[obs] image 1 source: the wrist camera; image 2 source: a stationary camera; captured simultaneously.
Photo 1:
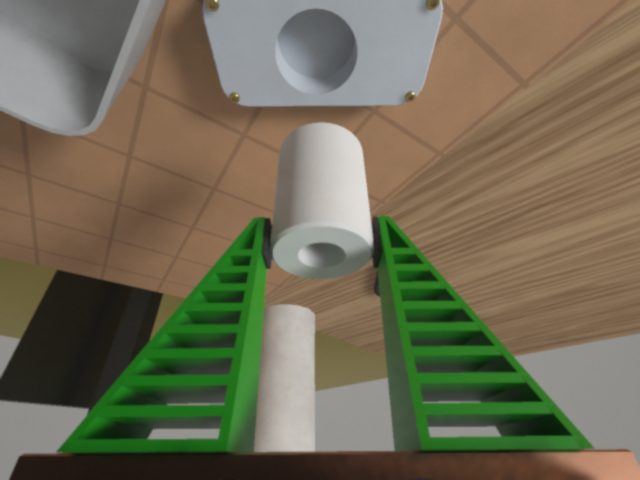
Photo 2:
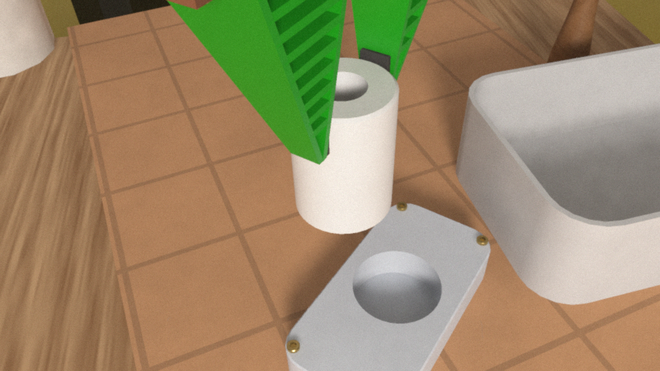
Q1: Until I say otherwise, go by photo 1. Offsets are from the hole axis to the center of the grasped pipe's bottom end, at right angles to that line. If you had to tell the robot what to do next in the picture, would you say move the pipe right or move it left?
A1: I'd say move it left.
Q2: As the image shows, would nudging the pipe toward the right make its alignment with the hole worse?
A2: Yes
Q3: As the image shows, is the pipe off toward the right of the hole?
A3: Yes
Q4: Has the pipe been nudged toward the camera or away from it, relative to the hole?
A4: Away from it
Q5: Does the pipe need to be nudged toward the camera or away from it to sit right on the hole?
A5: Toward it
